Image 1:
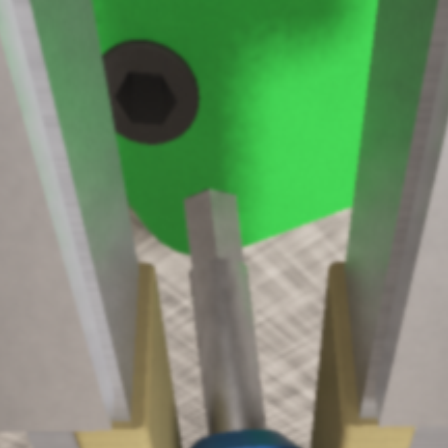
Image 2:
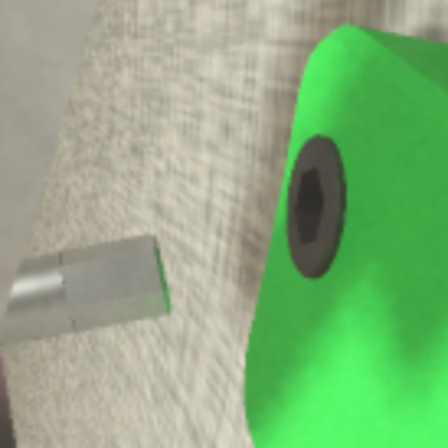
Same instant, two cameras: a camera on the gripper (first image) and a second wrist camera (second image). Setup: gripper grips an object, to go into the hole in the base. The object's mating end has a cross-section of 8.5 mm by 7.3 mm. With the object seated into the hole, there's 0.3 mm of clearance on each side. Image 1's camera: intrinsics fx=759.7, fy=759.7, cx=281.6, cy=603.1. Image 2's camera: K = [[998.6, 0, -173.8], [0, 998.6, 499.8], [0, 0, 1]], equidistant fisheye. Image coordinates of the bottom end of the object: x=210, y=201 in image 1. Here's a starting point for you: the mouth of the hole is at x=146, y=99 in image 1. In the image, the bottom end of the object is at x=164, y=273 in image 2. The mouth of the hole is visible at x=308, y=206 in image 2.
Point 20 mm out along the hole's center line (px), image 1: x=146, y=205
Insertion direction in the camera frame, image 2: [0.99, 0.05, -0.10]
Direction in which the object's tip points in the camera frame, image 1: [-0.12, -0.99, -0.01]
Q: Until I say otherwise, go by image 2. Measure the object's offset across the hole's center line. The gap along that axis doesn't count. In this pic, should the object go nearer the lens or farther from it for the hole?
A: Farther
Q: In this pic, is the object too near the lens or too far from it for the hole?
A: Too near
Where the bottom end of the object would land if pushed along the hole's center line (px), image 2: x=314, y=287
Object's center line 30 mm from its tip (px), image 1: x=234, y=411
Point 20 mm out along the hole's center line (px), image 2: x=127, y=186
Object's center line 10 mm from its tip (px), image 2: x=68, y=291
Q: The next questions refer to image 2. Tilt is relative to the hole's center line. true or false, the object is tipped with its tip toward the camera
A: true
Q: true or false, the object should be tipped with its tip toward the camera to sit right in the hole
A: false
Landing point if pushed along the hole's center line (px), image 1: x=207, y=117
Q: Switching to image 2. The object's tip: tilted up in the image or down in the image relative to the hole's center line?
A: Up
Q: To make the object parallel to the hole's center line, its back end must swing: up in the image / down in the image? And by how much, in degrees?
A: Up, 16°
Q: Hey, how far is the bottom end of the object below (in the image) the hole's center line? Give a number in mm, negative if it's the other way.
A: 8.5
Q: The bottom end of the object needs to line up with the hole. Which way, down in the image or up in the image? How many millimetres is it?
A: Up, 8.5 mm
